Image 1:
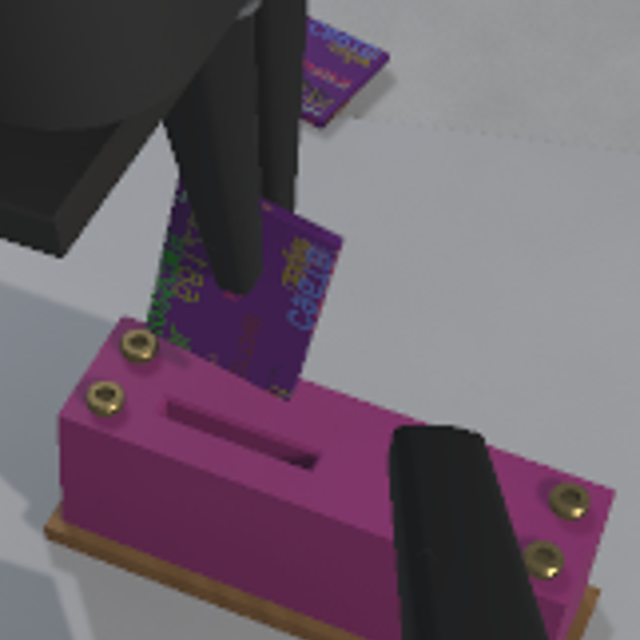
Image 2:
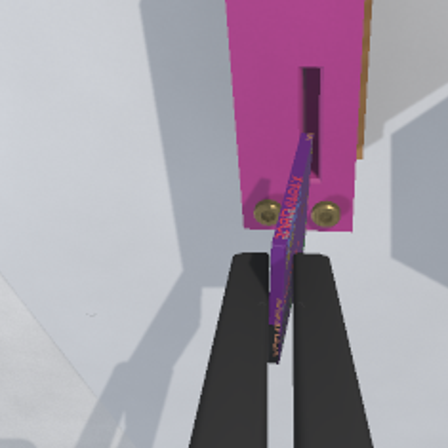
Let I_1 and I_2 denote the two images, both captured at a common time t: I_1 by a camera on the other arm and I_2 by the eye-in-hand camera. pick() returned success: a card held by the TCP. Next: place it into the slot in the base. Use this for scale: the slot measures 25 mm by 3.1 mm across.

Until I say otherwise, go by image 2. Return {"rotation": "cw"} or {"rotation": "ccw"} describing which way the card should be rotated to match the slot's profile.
{"rotation": "ccw"}

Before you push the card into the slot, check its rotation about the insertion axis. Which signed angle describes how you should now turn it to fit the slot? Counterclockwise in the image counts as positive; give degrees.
+3°

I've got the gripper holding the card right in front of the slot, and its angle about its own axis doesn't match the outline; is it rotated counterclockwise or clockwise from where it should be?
It's rotated 3° clockwise from where it should be.

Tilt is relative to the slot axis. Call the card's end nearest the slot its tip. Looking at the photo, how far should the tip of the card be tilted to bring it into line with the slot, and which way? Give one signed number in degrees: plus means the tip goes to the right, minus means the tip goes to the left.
-5°

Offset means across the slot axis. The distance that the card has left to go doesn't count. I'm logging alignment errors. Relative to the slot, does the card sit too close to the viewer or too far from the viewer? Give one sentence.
It sits too far from the viewer.

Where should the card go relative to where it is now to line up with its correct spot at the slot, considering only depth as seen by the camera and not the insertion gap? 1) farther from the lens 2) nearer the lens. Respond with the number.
2

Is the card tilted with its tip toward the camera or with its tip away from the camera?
It's tilted 7° with its tip away from the camera.

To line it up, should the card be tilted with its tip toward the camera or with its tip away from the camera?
Tilt it 7° with its tip toward the camera.
